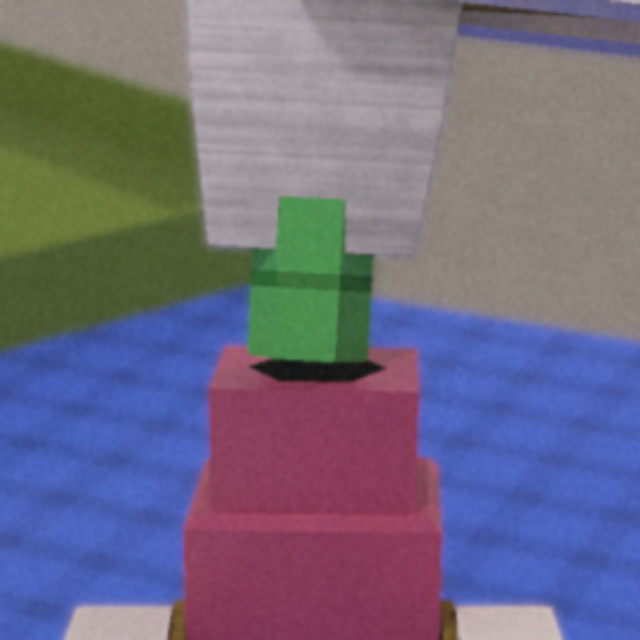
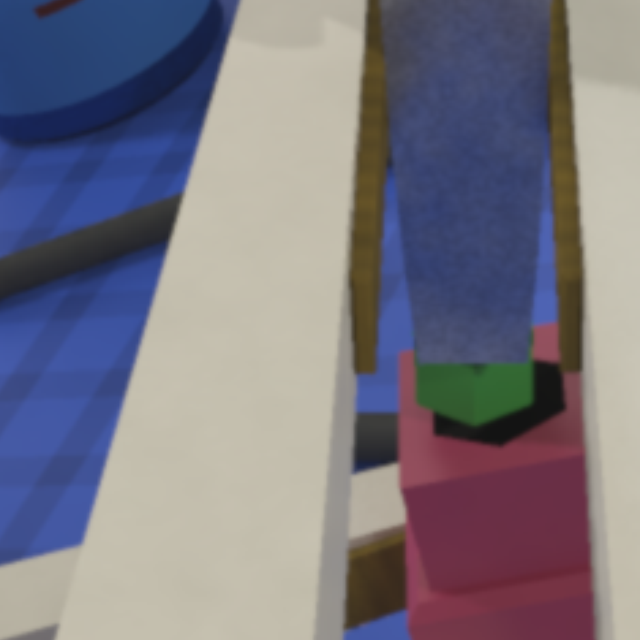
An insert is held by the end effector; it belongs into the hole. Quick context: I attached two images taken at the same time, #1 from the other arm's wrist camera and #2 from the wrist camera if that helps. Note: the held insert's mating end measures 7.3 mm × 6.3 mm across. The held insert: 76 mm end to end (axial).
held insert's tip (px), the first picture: (307, 358)
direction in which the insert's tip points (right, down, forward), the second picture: [0.02, 0.85, 0.52]
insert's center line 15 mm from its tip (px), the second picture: (470, 158)
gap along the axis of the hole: 1 mm

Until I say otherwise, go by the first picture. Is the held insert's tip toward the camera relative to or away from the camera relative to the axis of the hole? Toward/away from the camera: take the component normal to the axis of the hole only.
toward

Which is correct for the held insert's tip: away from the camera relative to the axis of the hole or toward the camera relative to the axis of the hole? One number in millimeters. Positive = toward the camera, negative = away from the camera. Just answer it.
1
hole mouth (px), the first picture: (317, 367)
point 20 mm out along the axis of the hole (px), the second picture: (416, 90)
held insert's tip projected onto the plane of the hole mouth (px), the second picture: (477, 396)
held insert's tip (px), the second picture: (474, 384)

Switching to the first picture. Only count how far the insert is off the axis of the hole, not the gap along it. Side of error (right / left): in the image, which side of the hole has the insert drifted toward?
Left

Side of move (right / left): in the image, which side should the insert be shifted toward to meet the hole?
Right

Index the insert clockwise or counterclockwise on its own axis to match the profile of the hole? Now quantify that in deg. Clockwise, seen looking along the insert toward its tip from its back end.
2° counterclockwise
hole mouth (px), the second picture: (498, 398)
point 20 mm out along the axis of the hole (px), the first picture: (318, 23)
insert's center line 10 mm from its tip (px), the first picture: (316, 188)
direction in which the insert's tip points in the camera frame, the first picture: [-0.06, 0.99, 0.16]

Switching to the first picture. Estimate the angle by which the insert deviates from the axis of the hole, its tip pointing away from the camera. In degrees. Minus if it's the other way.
-11

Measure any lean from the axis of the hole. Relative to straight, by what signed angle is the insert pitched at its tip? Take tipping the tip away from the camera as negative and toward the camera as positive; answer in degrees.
+11°
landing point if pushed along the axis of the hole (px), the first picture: (307, 371)

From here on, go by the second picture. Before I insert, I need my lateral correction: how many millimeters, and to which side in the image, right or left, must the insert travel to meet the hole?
1 mm, right

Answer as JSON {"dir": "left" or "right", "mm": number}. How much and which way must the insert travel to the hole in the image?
{"dir": "right", "mm": 1}
